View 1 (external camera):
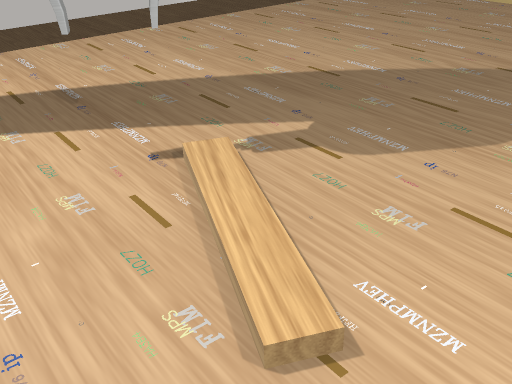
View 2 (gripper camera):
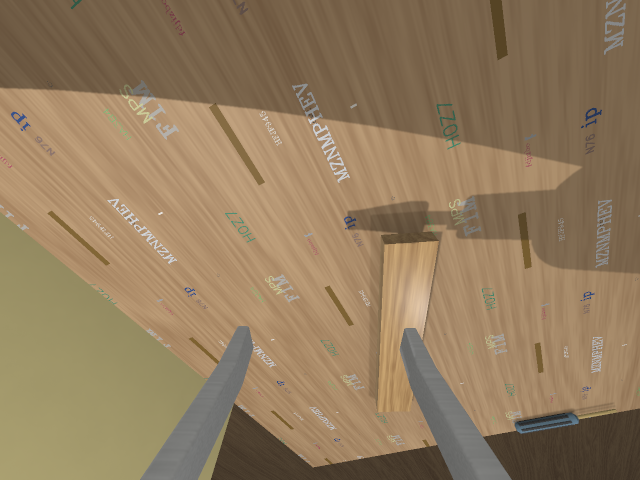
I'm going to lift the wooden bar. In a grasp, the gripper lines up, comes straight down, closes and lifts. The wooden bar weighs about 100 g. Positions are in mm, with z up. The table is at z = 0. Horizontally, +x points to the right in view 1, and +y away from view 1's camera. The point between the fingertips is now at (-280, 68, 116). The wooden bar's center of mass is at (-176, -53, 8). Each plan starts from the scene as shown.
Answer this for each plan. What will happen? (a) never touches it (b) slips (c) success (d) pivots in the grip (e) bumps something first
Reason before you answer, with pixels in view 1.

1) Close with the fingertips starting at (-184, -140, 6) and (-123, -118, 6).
Open fingertips: (223, 304) and (327, 277)
Their height above the table: 6 mm
Way in: clear.
The fingers overlap it by 10 mm from their tips.
Width at the pads: 42 mm
Once gripped, the pads press on it head-on.
Weight: about 100 g
Center of mass: (241, 219), 80 mm horizontally from the middle of where it's gripped
The pads can hold that.
Answer: c

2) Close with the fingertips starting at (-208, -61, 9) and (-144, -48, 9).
Open fingertips: (194, 225) and (285, 213)
Their height above the table: 9 mm
Way in: clear.
The fingers overlap it by 7 mm from their tips.
Width at the pads: 43 mm
Once gripped, the pads press on it about 5° from head-on.
Weight: about 100 g
Center of mass: (241, 219), 2 mm horizontally from the middle of where it's gripped
The pads can hold that.
Answer: c

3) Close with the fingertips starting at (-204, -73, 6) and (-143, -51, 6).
Open fingertips: (198, 238) and (287, 218)
Their height above the table: 6 mm
Way in: clear.
The fingers overlap it by 10 mm from their tips.
Width at the pads: 43 mm
Once gripped, the pads press on it head-on.
Weight: about 100 g
Center of mass: (241, 219), 9 mm horizontally from the middle of where it's gripped
The pads can hold that.
Answer: c

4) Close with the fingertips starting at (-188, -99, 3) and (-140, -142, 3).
Open fingertips: (220, 265) and (302, 309)
Their height above the table: 3 mm
Way in: a finger hits the wooden bar at (226, 243).
Answer: e

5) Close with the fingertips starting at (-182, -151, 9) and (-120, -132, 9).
Open fingertips: (226, 313) and (336, 289)
Their height above the table: 9 mm
Way in: clear.
The fingers overlap it by 7 mm from their tips.
Width at the pads: 42 mm
Once gripped, the pads press on it head-on.
Weight: about 100 g
Center of mass: (241, 219), 93 mm horizontally from the middle of where it's gripped
The pads can hold that.
Answer: c
